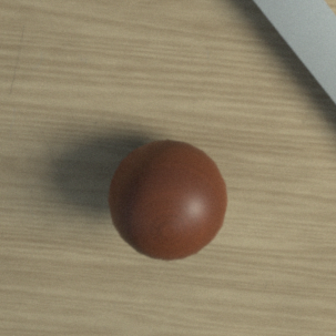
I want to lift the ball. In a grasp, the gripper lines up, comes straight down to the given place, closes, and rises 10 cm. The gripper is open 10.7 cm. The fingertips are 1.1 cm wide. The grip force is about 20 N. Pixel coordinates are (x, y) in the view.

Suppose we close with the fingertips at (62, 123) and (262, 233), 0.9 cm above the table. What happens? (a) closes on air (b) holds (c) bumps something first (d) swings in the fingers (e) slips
b
